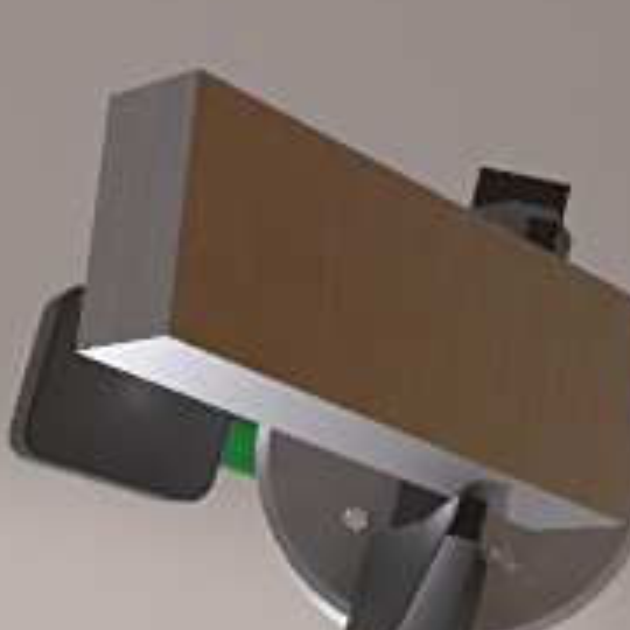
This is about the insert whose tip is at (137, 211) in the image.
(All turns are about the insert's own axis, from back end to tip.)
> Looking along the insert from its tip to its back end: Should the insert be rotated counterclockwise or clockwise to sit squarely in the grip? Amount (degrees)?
clockwise, 11°
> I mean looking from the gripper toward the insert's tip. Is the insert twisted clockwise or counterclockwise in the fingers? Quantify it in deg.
clockwise, 11°
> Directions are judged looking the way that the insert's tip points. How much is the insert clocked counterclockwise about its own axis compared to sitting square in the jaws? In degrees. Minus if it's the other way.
-11
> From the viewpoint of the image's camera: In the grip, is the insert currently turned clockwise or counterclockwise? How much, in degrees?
counterclockwise, 11°
